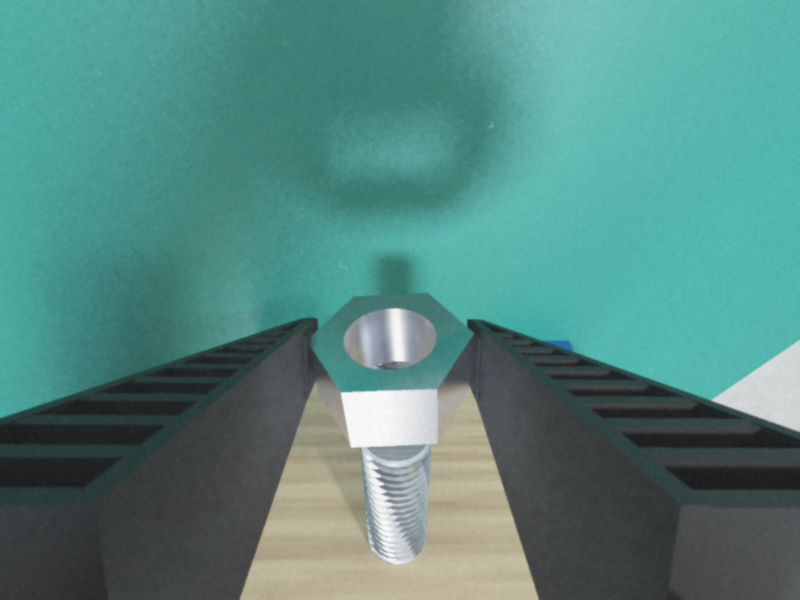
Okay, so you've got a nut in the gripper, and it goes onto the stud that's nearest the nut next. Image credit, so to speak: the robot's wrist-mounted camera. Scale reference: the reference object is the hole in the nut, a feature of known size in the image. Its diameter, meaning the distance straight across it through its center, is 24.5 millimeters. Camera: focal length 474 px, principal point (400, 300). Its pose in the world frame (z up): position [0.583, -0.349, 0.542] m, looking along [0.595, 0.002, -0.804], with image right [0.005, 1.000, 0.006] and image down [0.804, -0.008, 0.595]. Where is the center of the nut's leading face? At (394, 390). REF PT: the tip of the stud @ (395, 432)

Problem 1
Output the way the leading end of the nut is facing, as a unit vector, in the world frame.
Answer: [1.00, 0.05, 0.00]
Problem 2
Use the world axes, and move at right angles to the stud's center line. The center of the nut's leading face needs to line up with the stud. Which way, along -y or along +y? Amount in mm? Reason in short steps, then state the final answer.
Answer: Move right ≈ 0.1 mm, along [0.00, 1.00, -0.01]
Move farther from the camera ≈ 3.4 mm, along [0.00, -0.01, -1.00]
y: 0.1 × 1.0 + 3.4 × -0.01 = 0.1 mm
Answer: 0.1 mm +y
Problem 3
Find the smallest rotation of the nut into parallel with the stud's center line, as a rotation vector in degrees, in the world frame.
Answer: [0, 0, -3]
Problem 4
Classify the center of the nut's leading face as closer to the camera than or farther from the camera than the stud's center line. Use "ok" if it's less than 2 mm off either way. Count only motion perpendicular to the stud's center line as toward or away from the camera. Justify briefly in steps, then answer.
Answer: Leading end at (394, 390), stud at (395, 432)
Gap along the axis ≈ 23.6 mm
Pushed straight on, it lands at (395, 441)
Its miss has a component of 8.6 px closer to the camera
Scale that way ≈ 2.57 px/mm
Offset = 8.6 / 2.57 = 3.3 mm
Answer: closer
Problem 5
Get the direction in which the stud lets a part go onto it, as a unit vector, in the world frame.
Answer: [1.00, 0.00, 0.00]
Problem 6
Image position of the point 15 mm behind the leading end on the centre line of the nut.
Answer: (391, 352)
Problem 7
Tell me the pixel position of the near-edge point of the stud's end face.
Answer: (396, 461)
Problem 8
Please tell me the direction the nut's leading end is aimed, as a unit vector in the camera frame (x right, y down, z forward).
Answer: [0.05, 0.80, 0.59]
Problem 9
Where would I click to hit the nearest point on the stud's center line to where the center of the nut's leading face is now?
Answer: (395, 381)
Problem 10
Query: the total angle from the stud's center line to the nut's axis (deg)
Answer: 3
